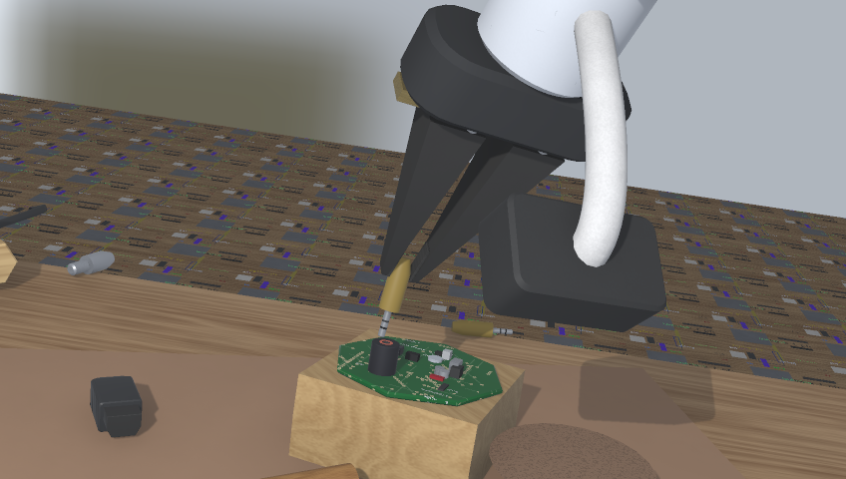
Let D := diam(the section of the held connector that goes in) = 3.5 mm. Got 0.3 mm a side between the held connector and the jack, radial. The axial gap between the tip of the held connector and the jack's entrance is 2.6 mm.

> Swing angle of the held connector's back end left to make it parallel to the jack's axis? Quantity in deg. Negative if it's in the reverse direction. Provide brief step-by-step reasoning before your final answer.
Tip at (380, 336)
30 mm back along its center line: (398, 278)
If it were straight, that would be at (390, 277)
The difference has a component of 8.0 px right
At about 2.06 px/mm, that's 8.0 / 2.06 = 3.9 mm
Its back end leans asin(3.9 / 30) = 7° that way, so its tip points left
Answer: +7
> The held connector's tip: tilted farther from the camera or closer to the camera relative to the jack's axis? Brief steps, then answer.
If it were straight, the held connector would be seen about 72° from end-on
It's seen about 78° from end-on
Its back end leans 78 - 72 = 6° farther from the camera, so its tip points closer to the camera
Answer: Closer
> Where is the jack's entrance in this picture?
(386, 342)
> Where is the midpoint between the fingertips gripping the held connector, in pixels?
(398, 274)
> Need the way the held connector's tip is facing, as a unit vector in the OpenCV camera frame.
[-0.28, 0.95, 0.11]
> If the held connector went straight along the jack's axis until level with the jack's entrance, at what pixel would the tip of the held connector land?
(380, 341)
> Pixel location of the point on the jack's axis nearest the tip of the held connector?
(386, 337)
